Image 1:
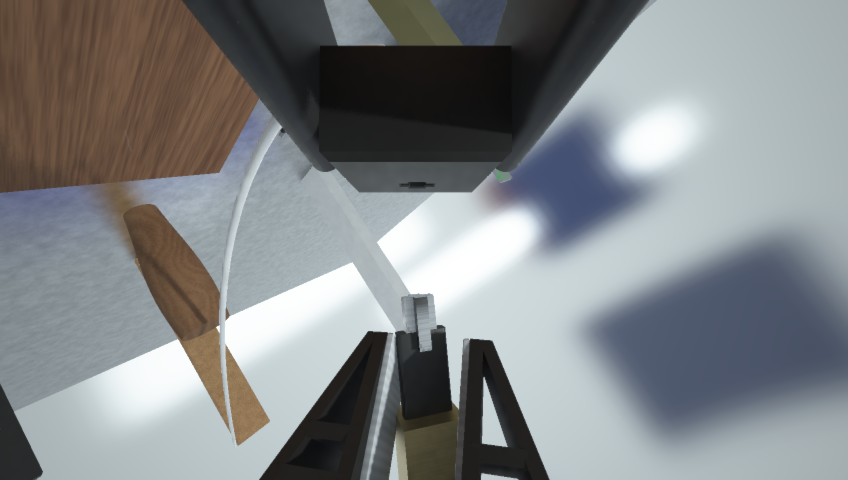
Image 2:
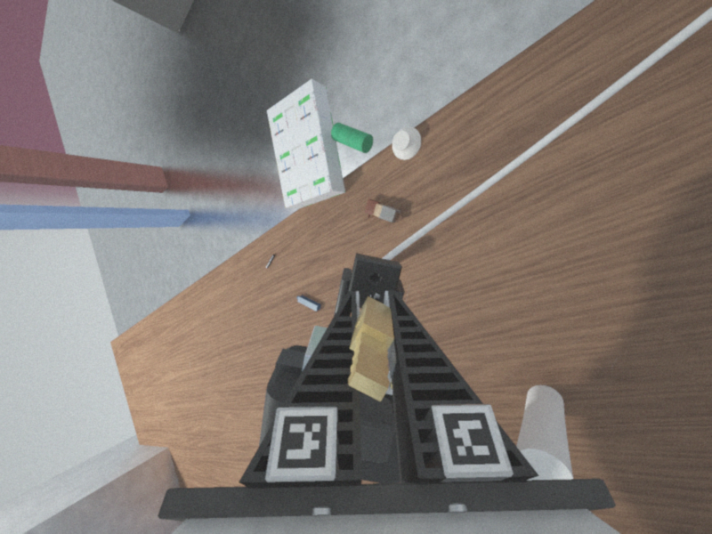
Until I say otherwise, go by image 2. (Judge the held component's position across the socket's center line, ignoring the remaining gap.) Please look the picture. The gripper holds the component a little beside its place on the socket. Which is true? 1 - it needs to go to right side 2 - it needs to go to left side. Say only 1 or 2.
1

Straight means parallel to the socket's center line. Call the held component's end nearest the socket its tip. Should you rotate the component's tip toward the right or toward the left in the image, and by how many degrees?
Toward the left, 5°

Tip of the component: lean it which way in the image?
Left

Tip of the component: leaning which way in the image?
Right

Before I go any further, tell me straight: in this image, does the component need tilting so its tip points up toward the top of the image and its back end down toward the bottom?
Yes

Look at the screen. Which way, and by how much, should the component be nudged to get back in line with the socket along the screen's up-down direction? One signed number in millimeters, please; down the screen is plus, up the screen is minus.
-5.1 mm

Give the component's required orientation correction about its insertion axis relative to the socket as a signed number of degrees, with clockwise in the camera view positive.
-15°

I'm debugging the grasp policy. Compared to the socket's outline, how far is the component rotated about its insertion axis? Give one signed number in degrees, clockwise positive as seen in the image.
15°

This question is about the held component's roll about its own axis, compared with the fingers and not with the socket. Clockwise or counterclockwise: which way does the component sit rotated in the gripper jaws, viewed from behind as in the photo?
Clockwise
